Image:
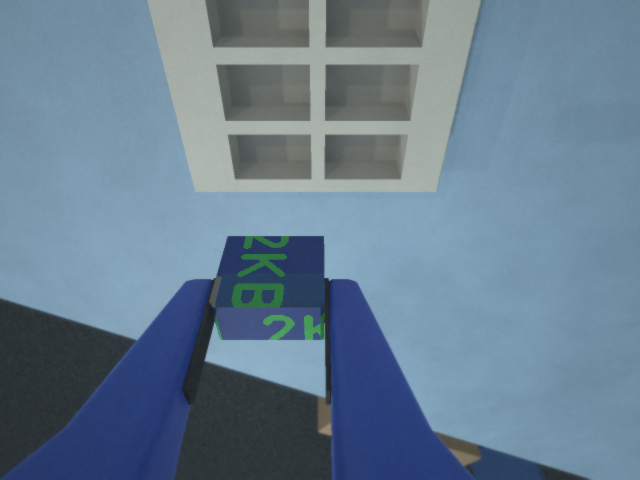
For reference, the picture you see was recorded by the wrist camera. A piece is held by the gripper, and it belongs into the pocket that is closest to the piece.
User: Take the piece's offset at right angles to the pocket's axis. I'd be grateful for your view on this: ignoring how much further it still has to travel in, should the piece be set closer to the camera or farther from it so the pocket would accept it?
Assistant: farther
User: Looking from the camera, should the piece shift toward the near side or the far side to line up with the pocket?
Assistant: Far side
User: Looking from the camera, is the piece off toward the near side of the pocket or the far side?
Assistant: Near side
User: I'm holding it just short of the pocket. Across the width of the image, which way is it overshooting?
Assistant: To the right.
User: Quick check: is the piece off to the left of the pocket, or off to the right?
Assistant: It's off to the right.
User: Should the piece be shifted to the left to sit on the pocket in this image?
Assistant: Yes
